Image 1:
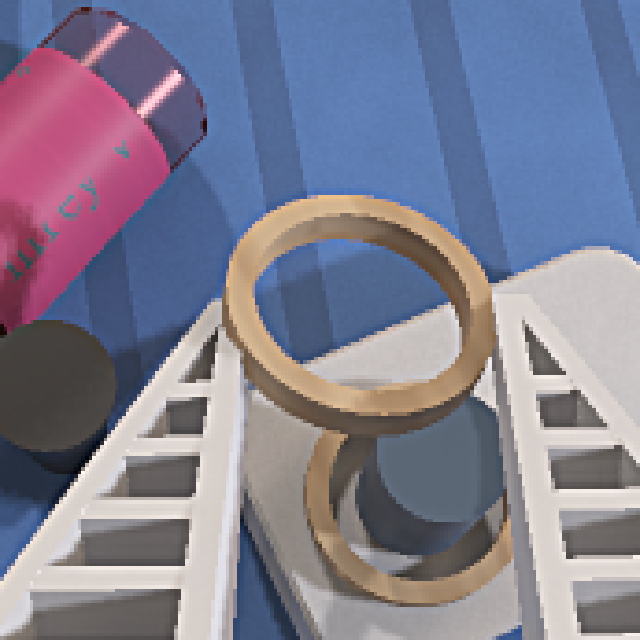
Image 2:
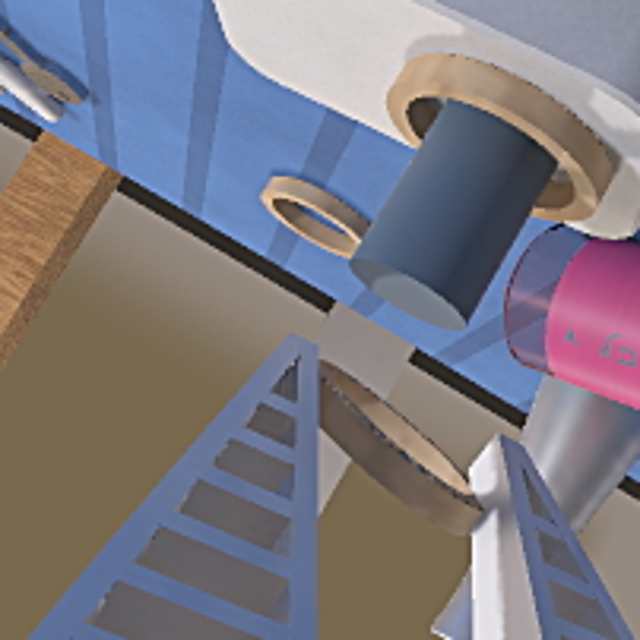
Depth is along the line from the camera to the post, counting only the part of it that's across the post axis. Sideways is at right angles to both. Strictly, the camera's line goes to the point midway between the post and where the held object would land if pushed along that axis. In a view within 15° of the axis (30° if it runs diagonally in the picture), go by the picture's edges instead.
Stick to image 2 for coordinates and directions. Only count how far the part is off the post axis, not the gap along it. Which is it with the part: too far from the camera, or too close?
Too far from the camera, 15.5 mm.

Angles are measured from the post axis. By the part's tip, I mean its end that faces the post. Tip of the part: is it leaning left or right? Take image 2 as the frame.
Right.

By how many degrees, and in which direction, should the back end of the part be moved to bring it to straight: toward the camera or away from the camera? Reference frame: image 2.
17°, toward the camera

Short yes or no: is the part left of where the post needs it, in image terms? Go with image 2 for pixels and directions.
No

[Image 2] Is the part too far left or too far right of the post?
right

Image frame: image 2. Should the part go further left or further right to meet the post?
left
